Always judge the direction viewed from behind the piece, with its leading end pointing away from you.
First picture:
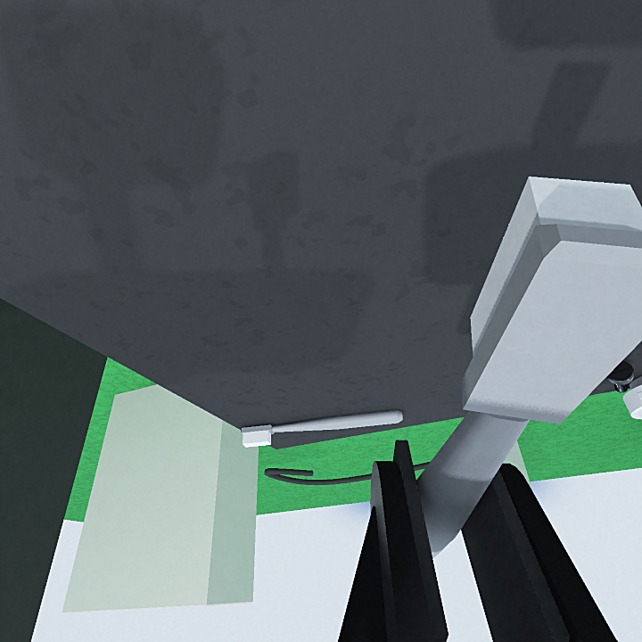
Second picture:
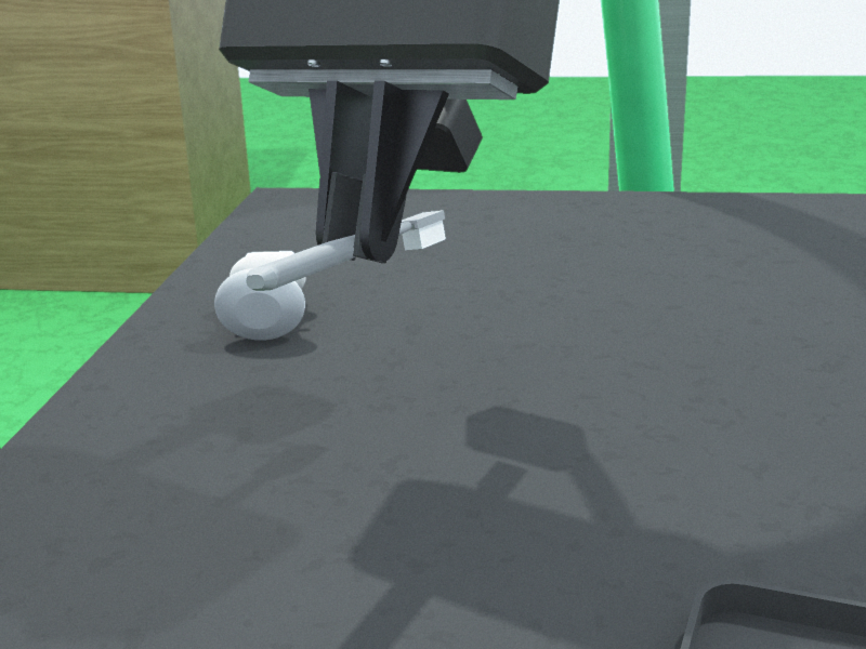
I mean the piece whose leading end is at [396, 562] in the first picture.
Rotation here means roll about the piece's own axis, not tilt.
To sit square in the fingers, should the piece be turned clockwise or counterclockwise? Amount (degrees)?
counterclockwise, 9°
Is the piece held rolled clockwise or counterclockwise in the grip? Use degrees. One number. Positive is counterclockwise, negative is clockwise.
-9
